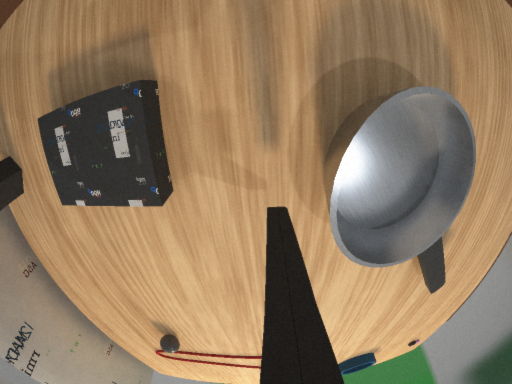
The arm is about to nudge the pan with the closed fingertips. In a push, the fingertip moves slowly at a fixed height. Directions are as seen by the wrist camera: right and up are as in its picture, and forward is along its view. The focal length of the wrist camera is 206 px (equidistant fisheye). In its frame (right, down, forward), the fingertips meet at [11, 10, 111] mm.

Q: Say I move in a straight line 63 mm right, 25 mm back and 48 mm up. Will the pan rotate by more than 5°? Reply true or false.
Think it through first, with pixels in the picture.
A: The push goes from [276, 210] to [397, 118].
In the picture, it goes mostly right.
The center of mass is at [405, 189]. Projected to the push's height, it's at [410, 193].
The push's line passes above the center of mass.
Pushing right, above the center of mass, turns it clockwise.
Answer: true
